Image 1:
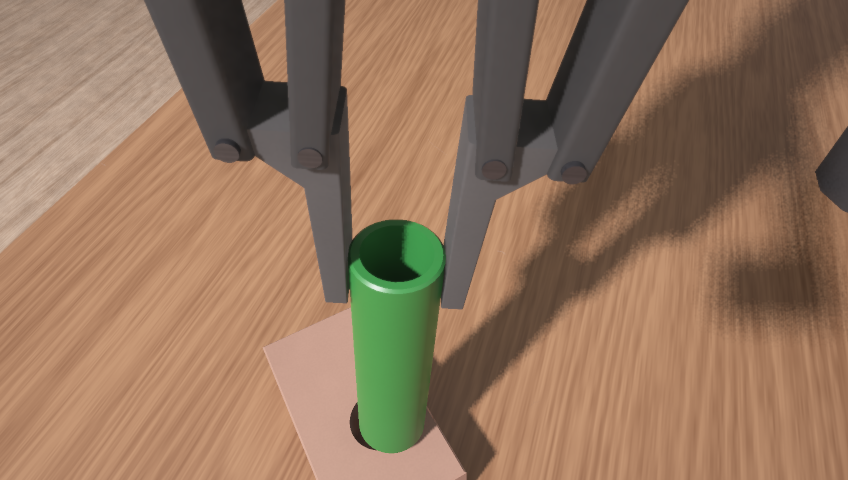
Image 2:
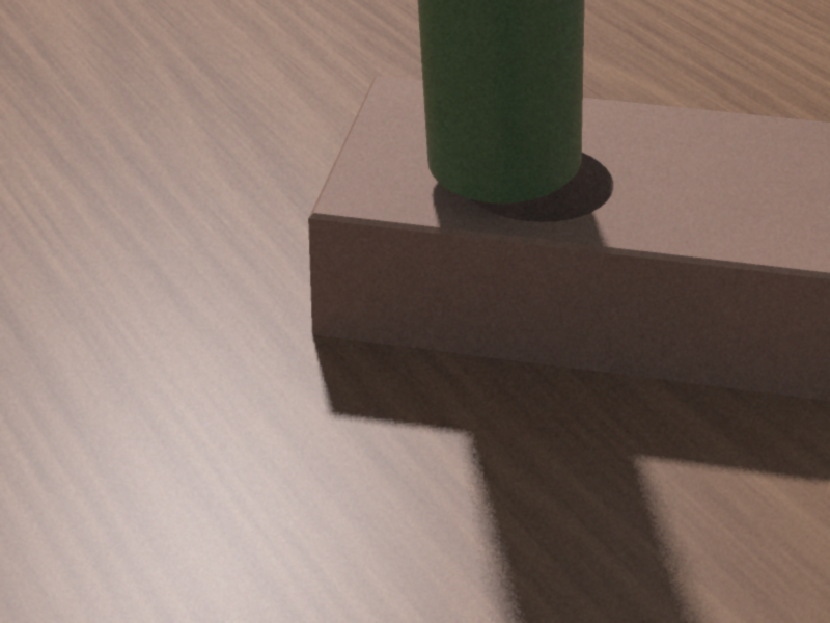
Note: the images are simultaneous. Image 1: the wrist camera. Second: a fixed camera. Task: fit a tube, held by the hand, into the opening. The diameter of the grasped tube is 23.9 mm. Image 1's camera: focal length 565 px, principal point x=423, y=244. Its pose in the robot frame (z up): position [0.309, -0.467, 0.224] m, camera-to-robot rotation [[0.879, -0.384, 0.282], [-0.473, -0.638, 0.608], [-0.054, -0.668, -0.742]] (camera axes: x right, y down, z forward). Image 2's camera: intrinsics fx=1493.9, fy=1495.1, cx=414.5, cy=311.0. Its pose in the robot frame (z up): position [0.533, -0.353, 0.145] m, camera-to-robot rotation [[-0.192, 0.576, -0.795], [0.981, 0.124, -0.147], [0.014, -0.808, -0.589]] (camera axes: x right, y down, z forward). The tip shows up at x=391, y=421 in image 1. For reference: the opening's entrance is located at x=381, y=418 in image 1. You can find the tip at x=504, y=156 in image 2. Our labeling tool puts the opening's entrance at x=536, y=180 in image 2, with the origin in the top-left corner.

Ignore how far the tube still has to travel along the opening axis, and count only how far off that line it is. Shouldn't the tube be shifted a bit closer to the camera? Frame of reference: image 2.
No
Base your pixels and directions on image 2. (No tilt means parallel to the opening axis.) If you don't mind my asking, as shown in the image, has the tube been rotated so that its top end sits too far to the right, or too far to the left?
Its top end sits 3.6° too far to the left.
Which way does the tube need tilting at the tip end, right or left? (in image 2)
Left
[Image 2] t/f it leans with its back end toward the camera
true
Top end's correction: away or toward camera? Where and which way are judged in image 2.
away
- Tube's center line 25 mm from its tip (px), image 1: x=392, y=388
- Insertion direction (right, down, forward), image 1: [0.05, 0.67, 0.74]
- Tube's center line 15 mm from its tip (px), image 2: x=502, y=73
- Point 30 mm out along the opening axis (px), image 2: x=549, y=3
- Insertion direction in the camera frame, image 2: [-0.01, 0.81, 0.59]
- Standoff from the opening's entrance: 5.0 mm
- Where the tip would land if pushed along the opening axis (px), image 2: x=502, y=184
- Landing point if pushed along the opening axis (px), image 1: x=393, y=426
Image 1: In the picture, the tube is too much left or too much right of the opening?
Too much right
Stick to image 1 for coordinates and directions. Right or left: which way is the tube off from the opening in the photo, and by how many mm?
Right, 3.4 mm
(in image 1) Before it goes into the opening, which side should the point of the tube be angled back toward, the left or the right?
It should be angled back toward the right.
